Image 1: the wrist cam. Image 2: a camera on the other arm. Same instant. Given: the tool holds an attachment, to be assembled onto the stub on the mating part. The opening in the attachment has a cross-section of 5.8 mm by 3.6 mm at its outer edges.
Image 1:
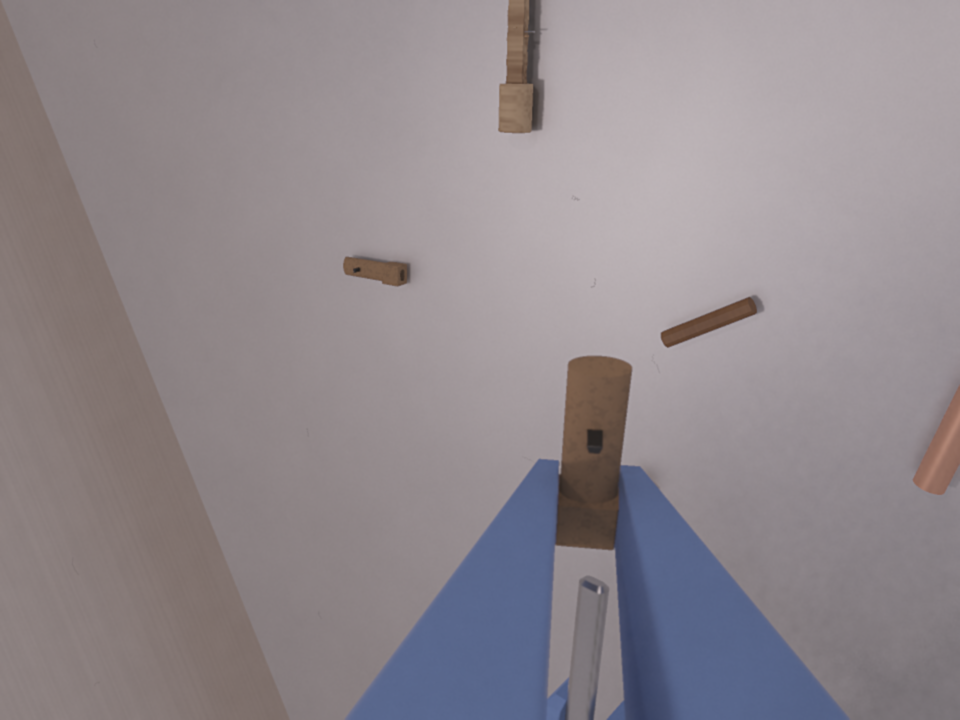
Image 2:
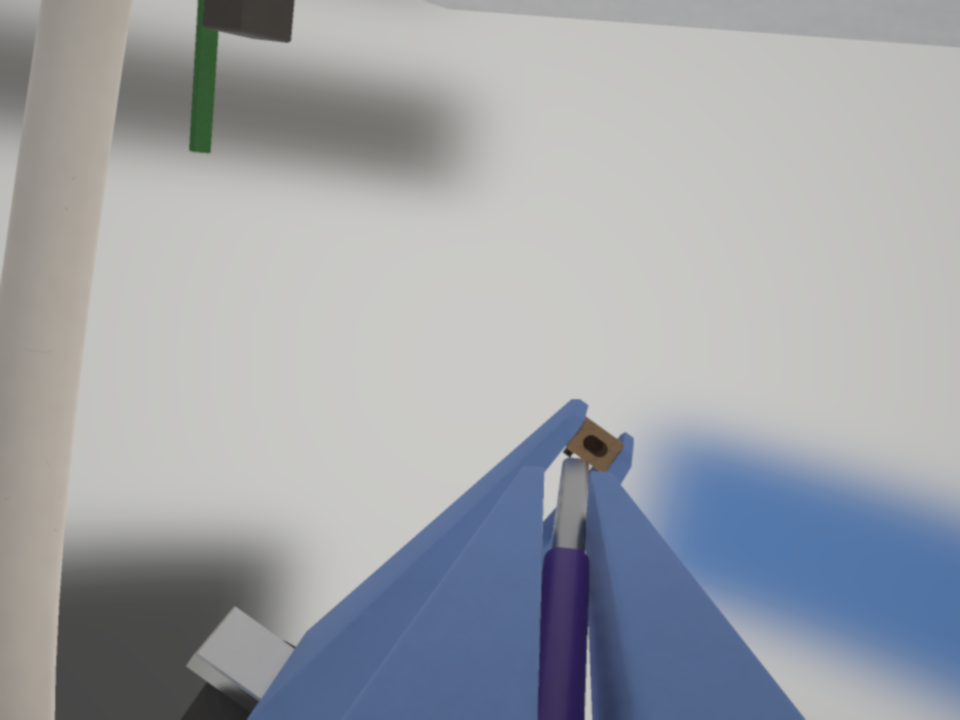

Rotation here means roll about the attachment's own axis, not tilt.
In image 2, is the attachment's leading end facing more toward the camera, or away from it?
toward
